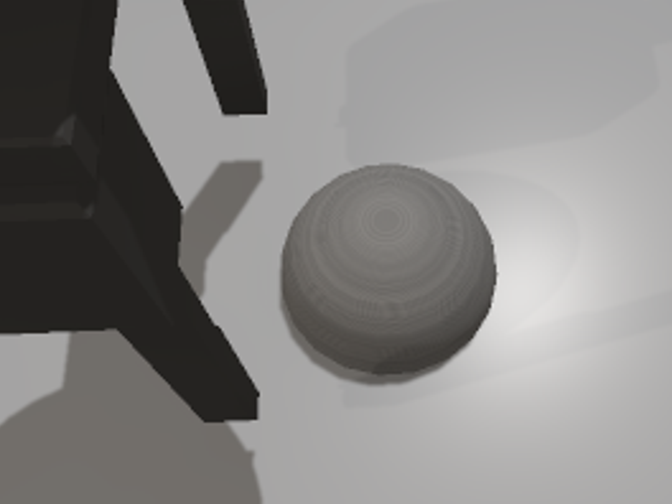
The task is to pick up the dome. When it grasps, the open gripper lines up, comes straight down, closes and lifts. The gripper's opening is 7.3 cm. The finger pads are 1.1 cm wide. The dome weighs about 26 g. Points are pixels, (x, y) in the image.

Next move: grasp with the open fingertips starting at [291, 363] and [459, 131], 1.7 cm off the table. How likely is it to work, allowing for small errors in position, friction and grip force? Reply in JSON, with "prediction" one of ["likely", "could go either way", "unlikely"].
{"prediction": "could go either way"}
